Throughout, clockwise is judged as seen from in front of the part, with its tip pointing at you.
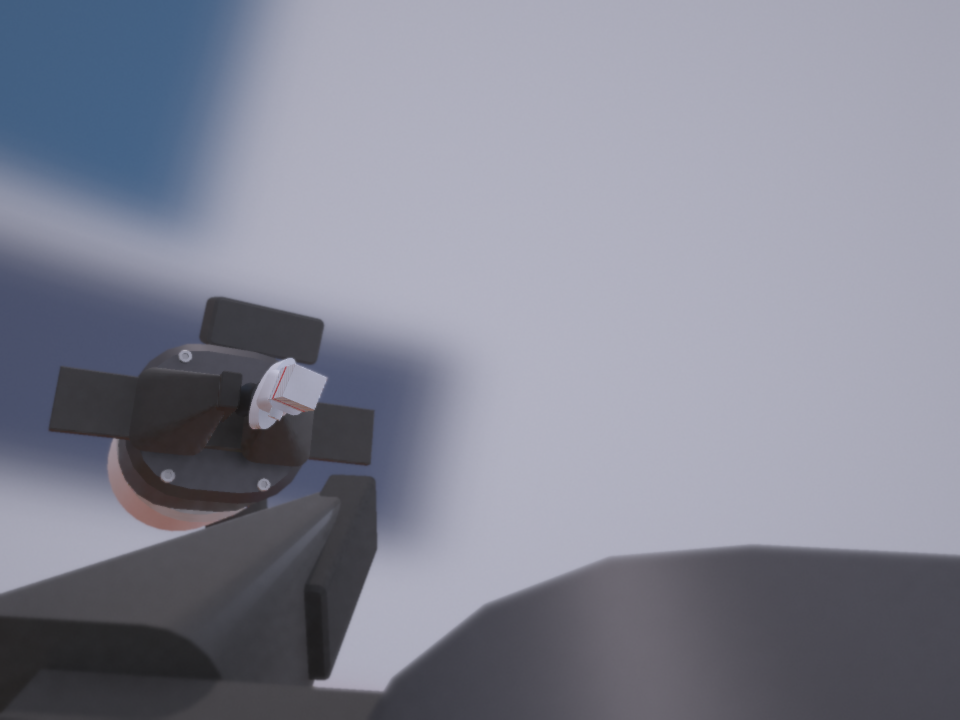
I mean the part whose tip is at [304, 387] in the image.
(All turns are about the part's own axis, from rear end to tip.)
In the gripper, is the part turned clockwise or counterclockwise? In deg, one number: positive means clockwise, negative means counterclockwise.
15
